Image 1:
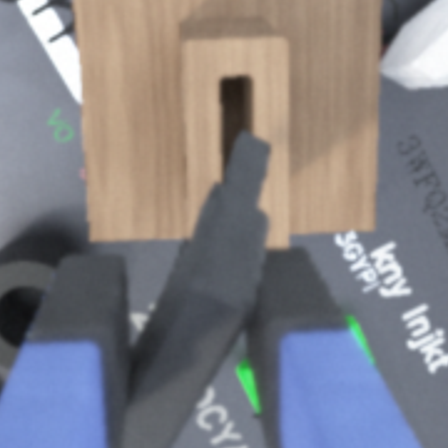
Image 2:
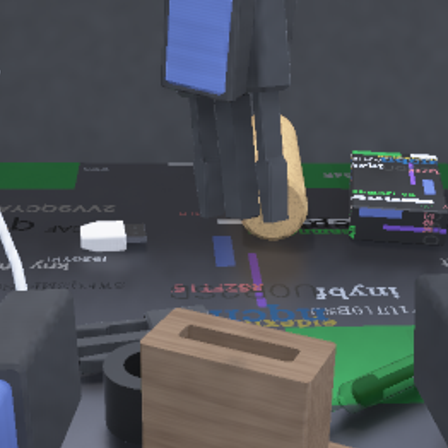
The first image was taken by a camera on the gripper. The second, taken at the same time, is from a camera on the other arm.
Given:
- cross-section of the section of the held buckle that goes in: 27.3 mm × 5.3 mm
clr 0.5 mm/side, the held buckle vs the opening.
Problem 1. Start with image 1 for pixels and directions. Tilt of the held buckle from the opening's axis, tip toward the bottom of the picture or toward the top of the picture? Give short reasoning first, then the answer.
Tip at (223, 199)
30 mm back along its center line: (193, 301)
If it were straight, that would be at (235, 259)
The difference has a component of 44.3 px toward the bottom of the picture
At about 7.13 px/mm, that's 44.3 / 7.13 = 6.2 mm
Its back end leans asin(6.2 / 30) = 12° that way, so its tip points toward the top of the picture
=> up
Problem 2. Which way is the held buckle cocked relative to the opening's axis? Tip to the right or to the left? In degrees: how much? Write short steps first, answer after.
Tip at (223, 199)
30 mm back along its center line: (193, 301)
If it were straight, that would be at (235, 259)
The difference has a component of 41.7 px to the left
At about 7.57 px/mm, that's 41.7 / 7.57 = 5.5 mm
Its back end leans asin(5.5 / 30) = 11° that way, so its tip points to the right
=> right, 11°
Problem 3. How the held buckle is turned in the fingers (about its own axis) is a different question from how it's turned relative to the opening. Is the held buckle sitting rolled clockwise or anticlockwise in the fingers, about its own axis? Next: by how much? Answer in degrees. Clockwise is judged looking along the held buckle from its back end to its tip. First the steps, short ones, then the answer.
Across its tip, its midline runs from (208, 192) to (238, 207)
Square in the fingers, that would run from (206, 199) to (239, 200)
So it's rolled about 26° clockwise
=> clockwise, 26°
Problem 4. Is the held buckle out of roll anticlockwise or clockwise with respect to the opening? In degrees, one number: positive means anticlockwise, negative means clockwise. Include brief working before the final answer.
Across its tip, its midline runs from (208, 192) to (238, 207)
Matched to the opening, that would run from (206, 199) to (239, 200)
So it's rolled about 27° clockwise
=> -27
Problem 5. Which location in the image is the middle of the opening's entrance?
(237, 151)
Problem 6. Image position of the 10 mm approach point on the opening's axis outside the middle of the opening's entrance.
(241, 163)
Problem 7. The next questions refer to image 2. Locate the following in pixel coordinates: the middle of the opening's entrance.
(238, 343)
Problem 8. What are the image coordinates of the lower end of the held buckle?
(243, 218)
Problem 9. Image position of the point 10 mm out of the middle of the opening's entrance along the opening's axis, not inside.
(239, 304)
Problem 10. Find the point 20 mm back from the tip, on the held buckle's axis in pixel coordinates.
(234, 125)
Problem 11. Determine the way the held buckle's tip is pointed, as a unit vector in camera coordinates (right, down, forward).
[0.08, 0.97, 0.22]
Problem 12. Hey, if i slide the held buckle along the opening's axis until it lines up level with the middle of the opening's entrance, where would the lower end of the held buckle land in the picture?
(240, 333)
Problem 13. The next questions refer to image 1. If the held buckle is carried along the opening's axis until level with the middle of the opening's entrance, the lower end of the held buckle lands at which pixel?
(215, 159)
